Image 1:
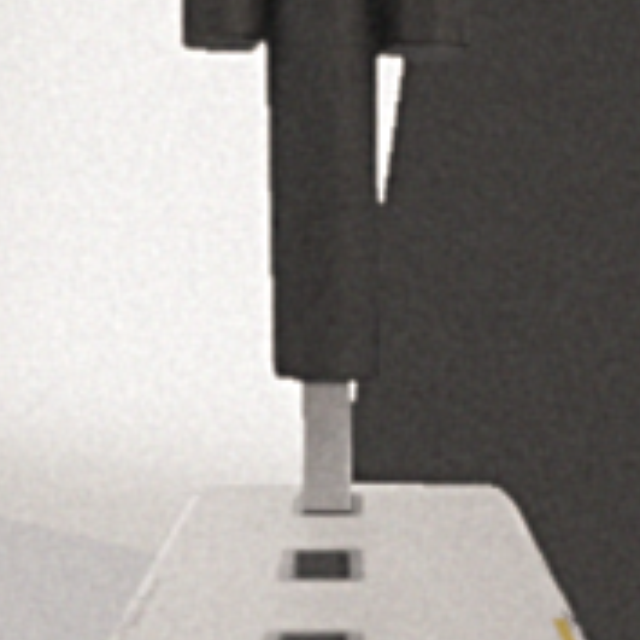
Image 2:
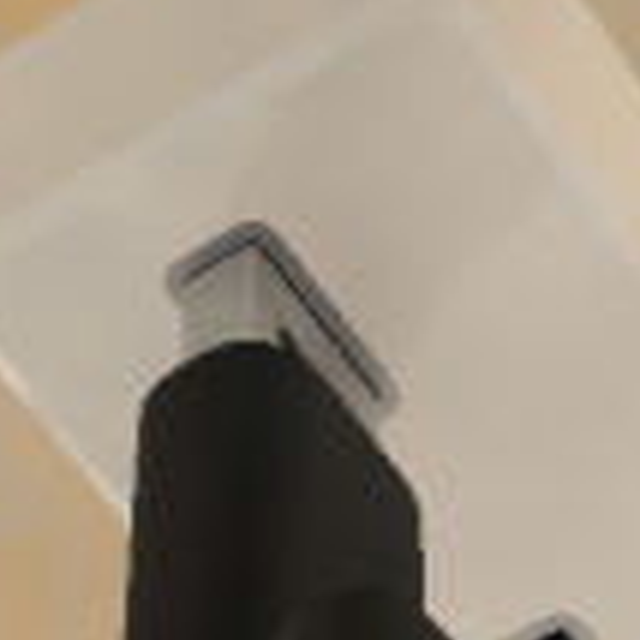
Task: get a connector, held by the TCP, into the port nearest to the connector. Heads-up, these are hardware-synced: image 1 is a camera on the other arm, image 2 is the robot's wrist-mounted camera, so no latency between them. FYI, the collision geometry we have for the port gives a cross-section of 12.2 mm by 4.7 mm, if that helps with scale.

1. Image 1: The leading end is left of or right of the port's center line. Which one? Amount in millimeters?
0.0 mm
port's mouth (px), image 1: (328, 504)
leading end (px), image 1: (327, 502)
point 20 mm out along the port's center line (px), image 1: (326, 290)
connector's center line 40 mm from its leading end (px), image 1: (322, 59)
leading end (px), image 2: (282, 341)
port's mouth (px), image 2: (283, 340)
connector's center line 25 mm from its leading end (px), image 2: (279, 620)
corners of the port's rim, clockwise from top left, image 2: (180, 279), (255, 235), (385, 400), (311, 442)
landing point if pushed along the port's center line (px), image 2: (282, 340)
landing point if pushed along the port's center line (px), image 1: (327, 504)
